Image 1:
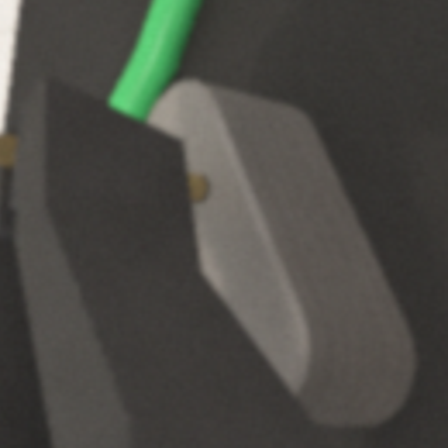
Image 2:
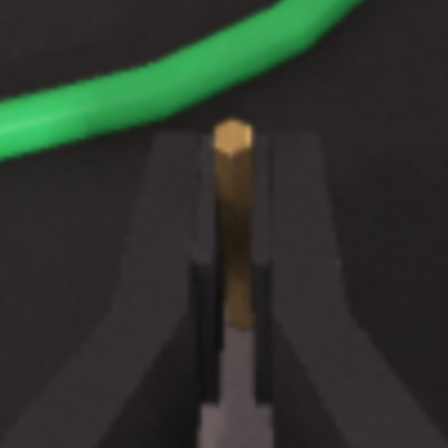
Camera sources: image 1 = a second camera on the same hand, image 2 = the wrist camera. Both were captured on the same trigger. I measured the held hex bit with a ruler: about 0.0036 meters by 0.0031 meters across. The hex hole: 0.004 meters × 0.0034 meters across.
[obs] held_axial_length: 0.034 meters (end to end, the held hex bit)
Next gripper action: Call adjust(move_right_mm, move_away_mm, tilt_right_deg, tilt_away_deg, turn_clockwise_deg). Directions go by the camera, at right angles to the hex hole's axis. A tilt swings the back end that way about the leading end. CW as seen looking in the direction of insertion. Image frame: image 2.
adjust(0.0, -0.1, 0, 0, 0)
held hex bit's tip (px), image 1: (199, 188)
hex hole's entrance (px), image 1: (200, 189)
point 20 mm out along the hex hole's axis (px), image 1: (67, 162)
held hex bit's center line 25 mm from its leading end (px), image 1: (28, 154)
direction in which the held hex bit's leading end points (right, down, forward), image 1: [0.80, 0.15, 0.57]
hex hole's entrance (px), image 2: (244, 315)
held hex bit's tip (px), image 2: (244, 314)
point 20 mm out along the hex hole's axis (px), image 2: (237, 220)
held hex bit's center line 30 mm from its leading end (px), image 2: (234, 160)
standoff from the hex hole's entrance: 0 mm
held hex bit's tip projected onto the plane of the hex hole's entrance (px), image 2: (244, 315)
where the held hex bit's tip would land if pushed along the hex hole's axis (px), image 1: (200, 188)
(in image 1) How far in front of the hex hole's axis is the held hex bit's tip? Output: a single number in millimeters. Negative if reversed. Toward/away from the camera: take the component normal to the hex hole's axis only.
0
